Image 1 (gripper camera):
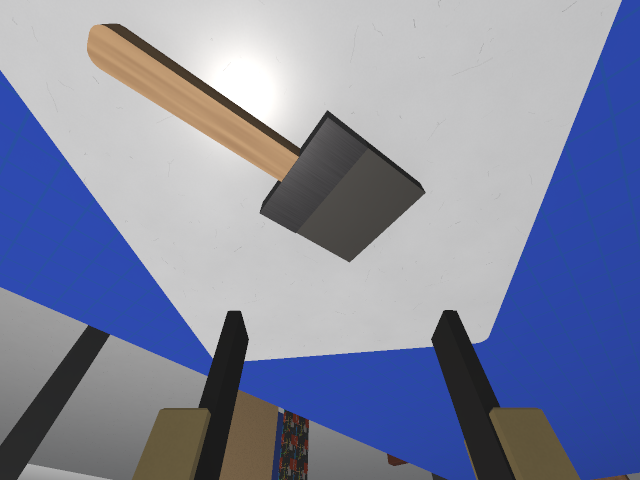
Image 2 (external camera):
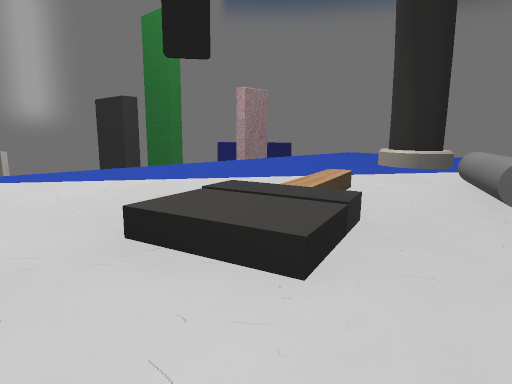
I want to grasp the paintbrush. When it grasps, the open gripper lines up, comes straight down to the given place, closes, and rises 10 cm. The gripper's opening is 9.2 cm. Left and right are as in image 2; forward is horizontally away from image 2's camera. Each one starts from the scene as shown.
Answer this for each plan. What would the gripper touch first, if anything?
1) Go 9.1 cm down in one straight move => The table
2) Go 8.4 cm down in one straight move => The table
